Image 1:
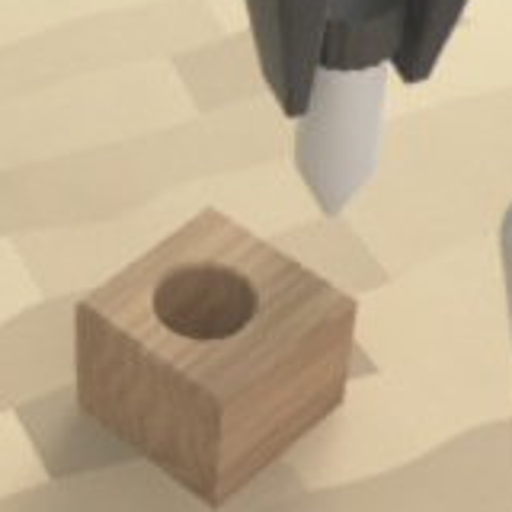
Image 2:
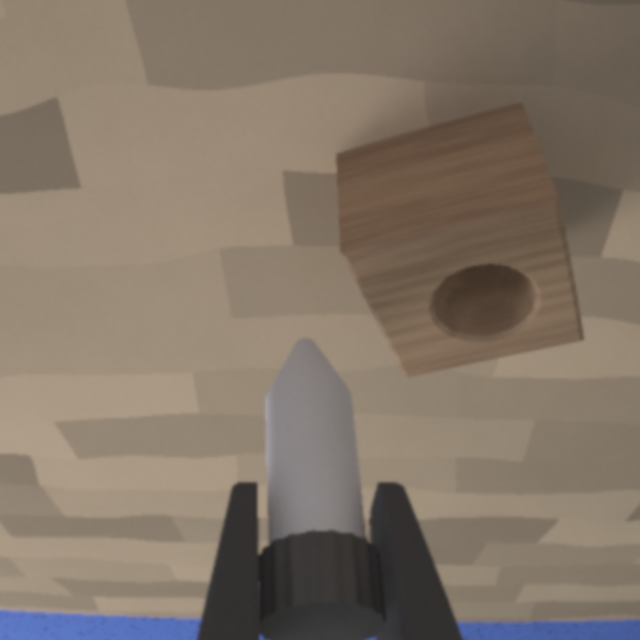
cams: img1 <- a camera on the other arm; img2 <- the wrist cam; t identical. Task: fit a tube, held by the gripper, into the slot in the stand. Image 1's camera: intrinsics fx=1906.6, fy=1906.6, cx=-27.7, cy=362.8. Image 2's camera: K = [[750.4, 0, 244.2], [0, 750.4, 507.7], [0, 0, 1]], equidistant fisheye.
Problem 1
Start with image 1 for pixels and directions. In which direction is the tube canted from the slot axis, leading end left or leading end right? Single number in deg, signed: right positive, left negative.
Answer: 2
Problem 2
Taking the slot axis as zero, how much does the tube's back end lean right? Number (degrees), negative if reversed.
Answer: -2
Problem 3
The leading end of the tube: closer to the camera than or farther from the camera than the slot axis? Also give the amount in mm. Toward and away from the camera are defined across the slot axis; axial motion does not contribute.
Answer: 22.5 mm farther
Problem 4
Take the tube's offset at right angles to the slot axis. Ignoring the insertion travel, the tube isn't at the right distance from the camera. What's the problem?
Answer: It's too far from the camera.
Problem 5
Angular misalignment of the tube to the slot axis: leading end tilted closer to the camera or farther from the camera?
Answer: farther
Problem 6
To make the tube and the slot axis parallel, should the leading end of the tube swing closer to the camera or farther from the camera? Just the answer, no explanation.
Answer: closer
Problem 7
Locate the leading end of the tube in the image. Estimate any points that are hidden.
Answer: x=330, y=208
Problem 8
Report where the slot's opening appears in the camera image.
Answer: x=203, y=299
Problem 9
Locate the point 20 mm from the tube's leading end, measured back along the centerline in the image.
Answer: x=338, y=121
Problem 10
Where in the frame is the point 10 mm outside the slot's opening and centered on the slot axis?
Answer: x=205, y=254
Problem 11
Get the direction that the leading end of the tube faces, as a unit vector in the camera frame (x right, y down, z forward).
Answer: [0.09, 0.61, 0.79]
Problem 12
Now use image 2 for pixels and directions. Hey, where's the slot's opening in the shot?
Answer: x=485, y=305
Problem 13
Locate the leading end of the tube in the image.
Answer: x=304, y=344
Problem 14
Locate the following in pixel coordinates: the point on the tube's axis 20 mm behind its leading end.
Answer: x=311, y=445
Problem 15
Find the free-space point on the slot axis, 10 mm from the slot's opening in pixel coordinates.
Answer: x=494, y=355
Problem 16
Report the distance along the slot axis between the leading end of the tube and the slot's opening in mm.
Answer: 0.3 mm
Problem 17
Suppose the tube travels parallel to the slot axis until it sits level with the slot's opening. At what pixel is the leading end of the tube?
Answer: x=304, y=343
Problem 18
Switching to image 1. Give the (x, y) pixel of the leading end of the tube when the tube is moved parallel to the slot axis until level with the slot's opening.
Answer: x=330, y=209
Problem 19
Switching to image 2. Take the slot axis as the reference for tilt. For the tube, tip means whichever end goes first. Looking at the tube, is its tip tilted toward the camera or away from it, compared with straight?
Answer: away
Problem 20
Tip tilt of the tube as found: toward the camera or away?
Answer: As found, the tip is tilted 3° away from the camera.
